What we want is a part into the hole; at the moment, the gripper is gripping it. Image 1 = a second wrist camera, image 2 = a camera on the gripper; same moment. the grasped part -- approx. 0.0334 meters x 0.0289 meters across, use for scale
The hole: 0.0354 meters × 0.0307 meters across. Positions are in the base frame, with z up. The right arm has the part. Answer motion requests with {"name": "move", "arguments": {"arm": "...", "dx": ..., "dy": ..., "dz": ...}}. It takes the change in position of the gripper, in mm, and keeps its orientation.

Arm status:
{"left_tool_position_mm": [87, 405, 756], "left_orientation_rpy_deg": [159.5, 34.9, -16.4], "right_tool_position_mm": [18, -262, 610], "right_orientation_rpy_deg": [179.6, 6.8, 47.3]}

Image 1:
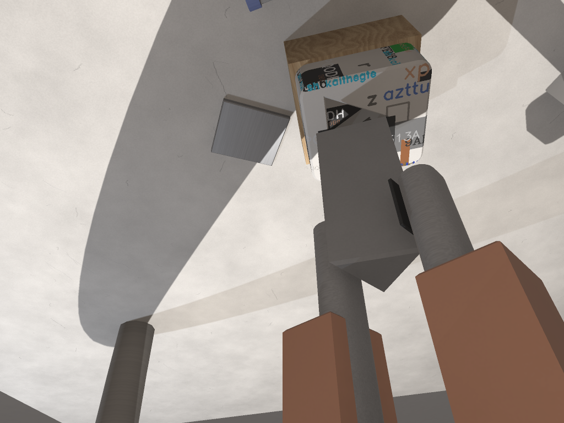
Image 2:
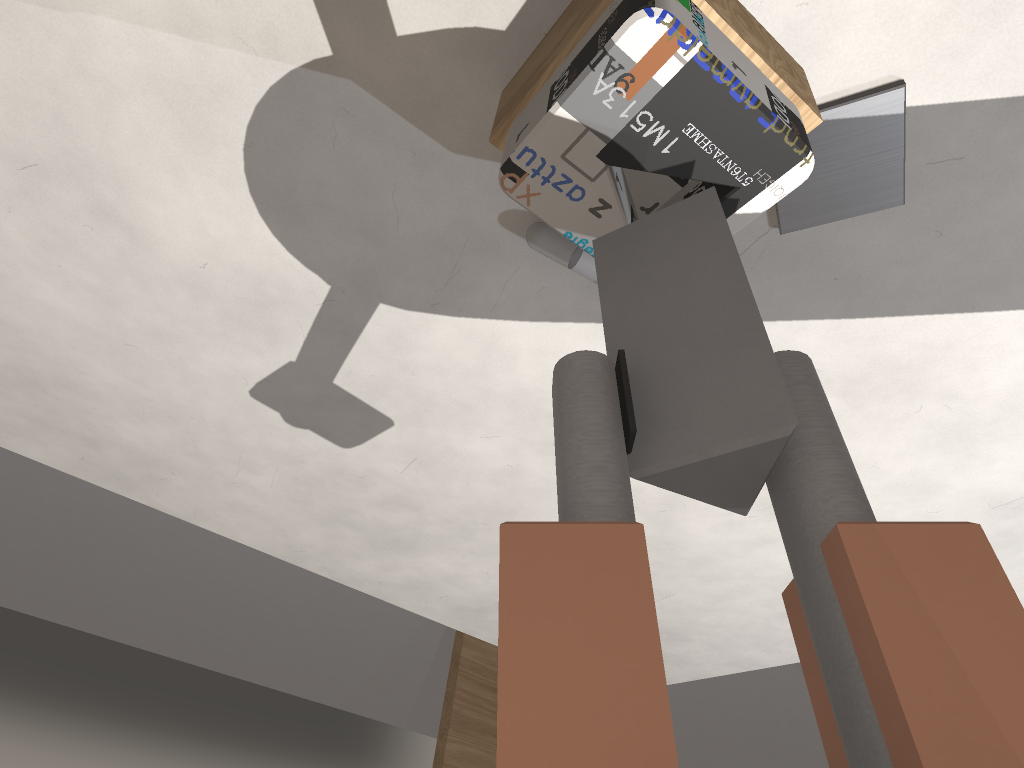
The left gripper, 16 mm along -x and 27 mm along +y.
{"name": "move", "arguments": {"arm": "left", "dx": -16, "dy": 27, "dz": 0}}
